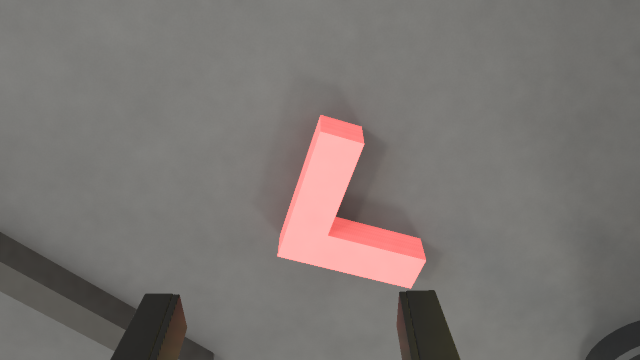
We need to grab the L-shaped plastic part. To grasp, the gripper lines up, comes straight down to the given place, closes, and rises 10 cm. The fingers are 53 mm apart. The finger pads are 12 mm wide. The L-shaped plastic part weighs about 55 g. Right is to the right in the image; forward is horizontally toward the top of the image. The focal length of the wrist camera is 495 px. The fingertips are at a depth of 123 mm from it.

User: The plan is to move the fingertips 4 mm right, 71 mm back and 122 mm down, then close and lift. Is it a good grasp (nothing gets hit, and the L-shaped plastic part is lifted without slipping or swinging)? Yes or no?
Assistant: No

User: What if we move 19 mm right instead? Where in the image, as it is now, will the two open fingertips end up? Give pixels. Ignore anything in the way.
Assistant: (261, 311) and (475, 308)

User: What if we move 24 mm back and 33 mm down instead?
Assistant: (218, 288) and (378, 286)

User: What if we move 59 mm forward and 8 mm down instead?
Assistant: (153, 69) and (417, 64)

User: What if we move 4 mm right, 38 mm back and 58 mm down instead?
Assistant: (242, 270) and (379, 268)

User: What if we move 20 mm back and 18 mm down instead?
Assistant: (207, 313) and (384, 311)
